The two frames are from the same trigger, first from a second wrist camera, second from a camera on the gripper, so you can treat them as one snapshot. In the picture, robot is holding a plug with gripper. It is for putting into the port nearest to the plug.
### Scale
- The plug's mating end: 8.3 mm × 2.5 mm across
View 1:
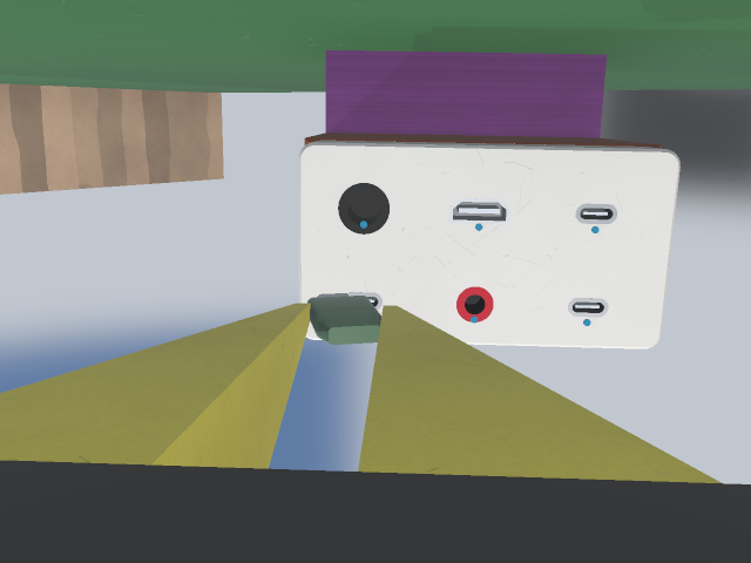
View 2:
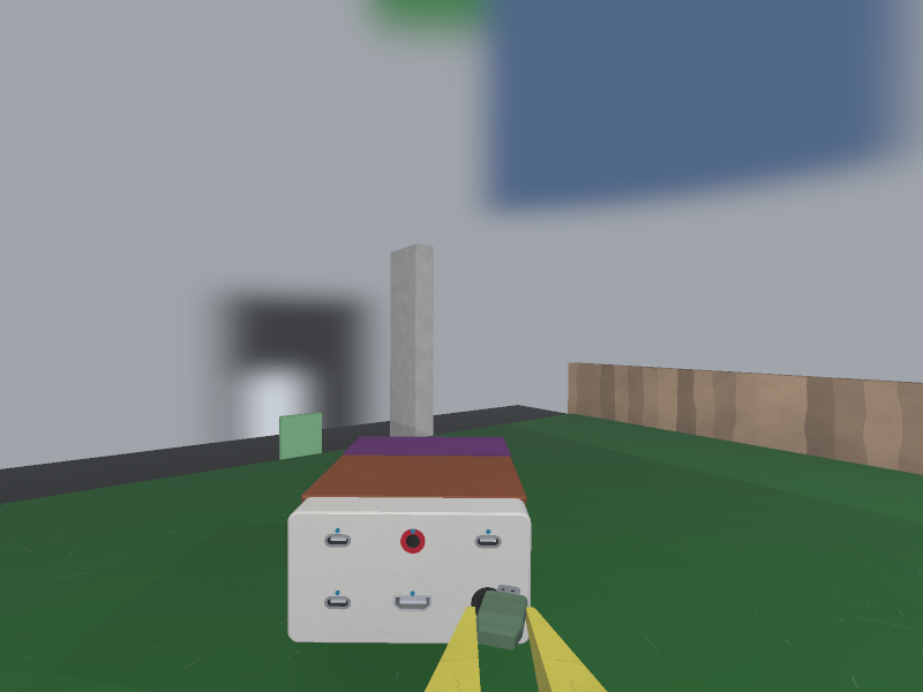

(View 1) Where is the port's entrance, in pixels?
[362, 301]

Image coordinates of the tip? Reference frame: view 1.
[332, 298]

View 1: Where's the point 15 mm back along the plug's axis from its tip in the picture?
[343, 315]

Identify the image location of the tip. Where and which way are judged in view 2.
[509, 588]

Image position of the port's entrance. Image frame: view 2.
[488, 541]

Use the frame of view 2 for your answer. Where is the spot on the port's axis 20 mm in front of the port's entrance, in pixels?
[491, 567]

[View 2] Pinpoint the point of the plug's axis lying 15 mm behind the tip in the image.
[502, 613]

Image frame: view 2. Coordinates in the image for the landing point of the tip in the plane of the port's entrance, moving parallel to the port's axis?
[503, 557]

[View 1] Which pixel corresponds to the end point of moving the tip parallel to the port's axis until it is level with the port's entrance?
[340, 278]

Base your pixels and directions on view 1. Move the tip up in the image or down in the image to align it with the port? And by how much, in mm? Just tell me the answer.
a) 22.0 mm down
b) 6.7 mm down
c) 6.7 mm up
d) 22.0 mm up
b

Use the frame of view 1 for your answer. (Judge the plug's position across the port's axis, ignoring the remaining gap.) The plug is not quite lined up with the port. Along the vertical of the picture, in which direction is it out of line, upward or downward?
Upward

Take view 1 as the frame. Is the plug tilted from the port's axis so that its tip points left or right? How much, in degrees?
15 degrees left

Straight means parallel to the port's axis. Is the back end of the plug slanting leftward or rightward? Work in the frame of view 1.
It slants rightward.

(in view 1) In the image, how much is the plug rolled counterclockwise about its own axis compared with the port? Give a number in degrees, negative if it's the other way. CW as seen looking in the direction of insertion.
0

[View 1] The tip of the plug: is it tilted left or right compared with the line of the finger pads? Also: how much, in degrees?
15 degrees left

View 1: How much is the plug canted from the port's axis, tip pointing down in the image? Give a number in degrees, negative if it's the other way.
-2

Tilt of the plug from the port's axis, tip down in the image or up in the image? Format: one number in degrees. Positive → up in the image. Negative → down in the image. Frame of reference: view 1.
+2

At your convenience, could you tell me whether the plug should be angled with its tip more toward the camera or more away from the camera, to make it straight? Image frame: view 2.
Toward

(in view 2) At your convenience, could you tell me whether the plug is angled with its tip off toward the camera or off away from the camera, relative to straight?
Away
